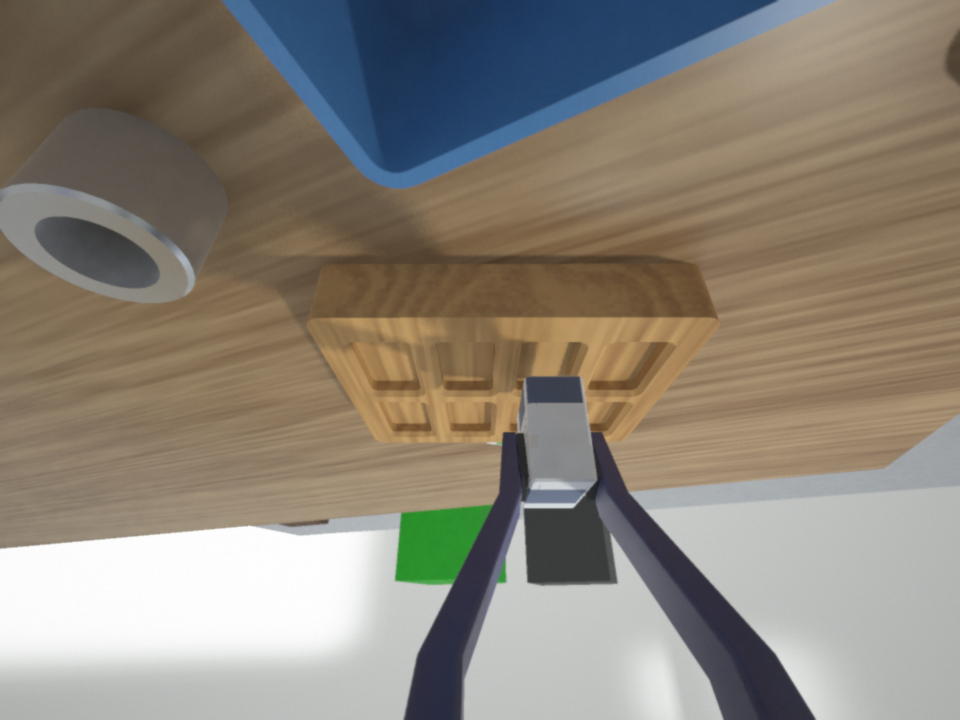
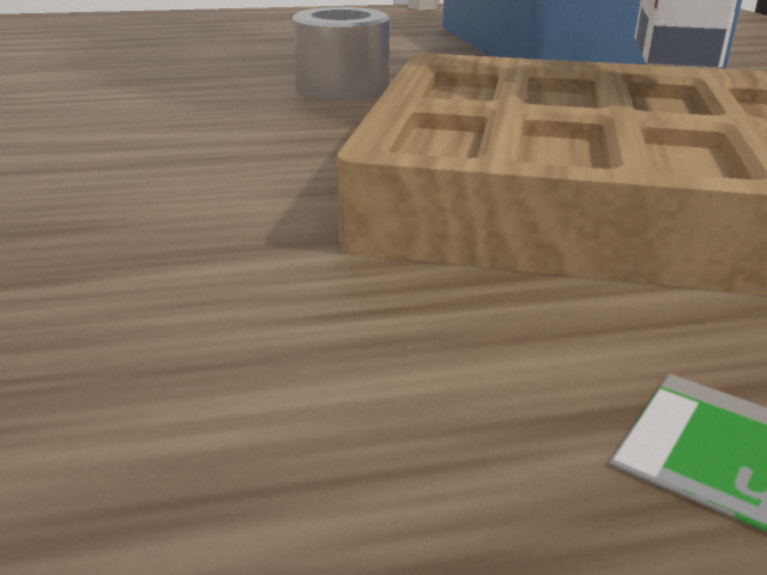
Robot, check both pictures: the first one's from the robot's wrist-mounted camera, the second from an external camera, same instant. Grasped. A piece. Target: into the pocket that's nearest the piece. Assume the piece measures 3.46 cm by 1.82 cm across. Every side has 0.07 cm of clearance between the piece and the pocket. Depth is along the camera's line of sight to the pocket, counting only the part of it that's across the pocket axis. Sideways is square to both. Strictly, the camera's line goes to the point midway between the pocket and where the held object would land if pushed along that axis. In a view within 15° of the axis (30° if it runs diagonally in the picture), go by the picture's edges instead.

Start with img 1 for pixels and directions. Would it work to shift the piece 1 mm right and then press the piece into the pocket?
Yes. It's already straight, so go ahead.
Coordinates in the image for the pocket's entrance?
(545, 372)
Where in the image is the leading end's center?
(546, 398)
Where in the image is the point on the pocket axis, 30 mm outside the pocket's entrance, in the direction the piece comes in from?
(553, 453)
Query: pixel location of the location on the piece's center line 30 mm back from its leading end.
(554, 486)
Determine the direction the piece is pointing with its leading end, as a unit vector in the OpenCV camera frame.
[0.00, -0.85, 0.52]
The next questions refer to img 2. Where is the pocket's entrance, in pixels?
(669, 92)
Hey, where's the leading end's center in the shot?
(674, 53)
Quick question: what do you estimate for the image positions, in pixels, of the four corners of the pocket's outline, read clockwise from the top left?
(626, 75), (696, 78), (719, 113), (638, 108)
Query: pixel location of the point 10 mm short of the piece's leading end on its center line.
(682, 14)
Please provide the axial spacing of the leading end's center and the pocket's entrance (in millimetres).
10 mm
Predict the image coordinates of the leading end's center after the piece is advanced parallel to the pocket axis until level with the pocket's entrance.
(667, 92)
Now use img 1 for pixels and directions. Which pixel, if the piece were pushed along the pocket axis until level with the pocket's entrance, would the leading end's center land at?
(544, 372)
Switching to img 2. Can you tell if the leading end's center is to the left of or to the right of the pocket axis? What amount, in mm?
Left, 1 mm
